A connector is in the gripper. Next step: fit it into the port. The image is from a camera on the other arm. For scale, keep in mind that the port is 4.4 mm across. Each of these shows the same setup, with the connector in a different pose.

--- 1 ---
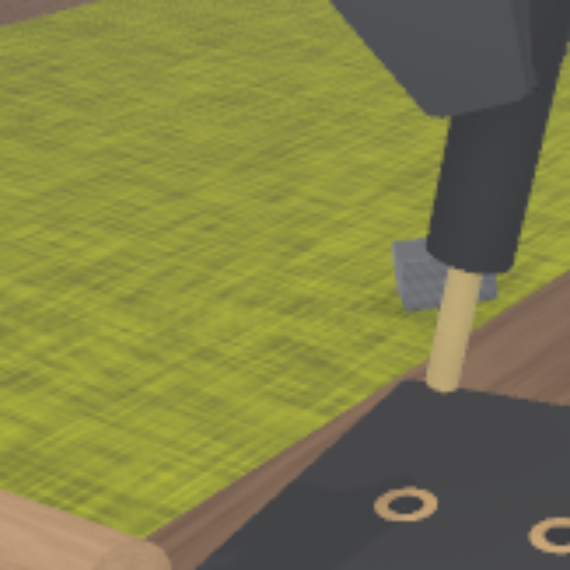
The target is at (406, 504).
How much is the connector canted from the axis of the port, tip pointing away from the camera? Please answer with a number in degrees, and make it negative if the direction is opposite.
4
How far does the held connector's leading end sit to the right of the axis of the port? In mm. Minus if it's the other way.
5
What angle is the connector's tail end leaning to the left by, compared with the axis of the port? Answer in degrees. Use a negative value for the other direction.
-14

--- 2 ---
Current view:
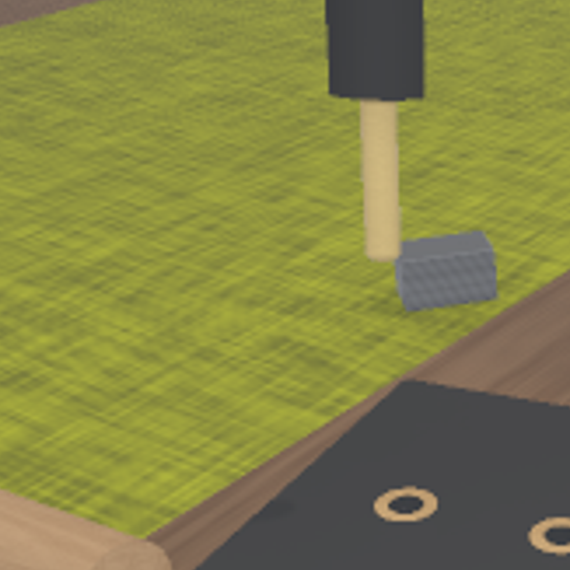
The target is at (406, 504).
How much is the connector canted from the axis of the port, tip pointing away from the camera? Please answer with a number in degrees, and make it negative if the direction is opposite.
-8
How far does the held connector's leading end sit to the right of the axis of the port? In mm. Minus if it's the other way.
0
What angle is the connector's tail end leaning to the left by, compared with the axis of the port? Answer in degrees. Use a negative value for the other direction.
-3

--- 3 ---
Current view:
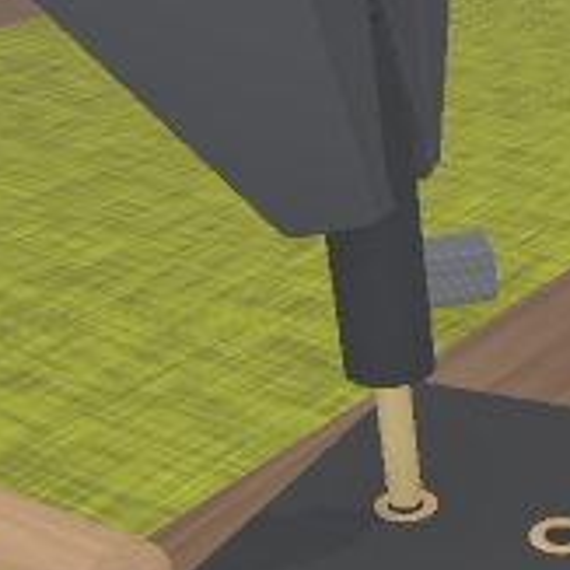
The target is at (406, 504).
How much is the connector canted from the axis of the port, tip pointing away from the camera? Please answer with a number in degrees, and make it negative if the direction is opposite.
-1
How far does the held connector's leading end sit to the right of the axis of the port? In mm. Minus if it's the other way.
0
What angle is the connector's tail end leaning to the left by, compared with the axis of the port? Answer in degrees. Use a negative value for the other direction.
2

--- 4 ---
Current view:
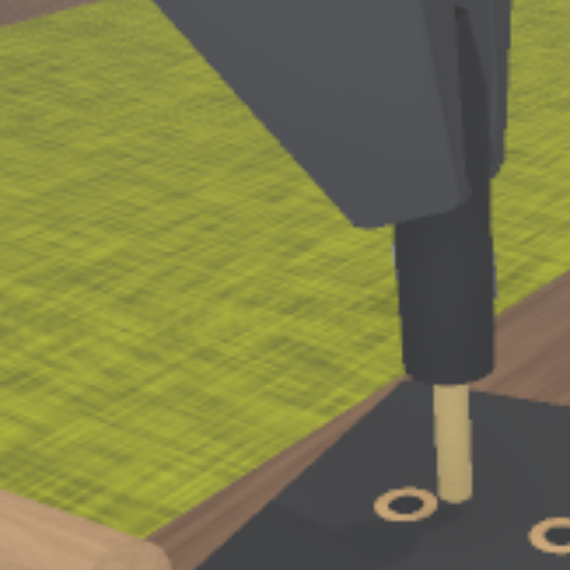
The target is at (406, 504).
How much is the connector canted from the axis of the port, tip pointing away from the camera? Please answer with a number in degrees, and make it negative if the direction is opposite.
2
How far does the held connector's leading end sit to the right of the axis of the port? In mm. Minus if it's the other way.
6
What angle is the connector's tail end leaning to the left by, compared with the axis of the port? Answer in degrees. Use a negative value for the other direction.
0
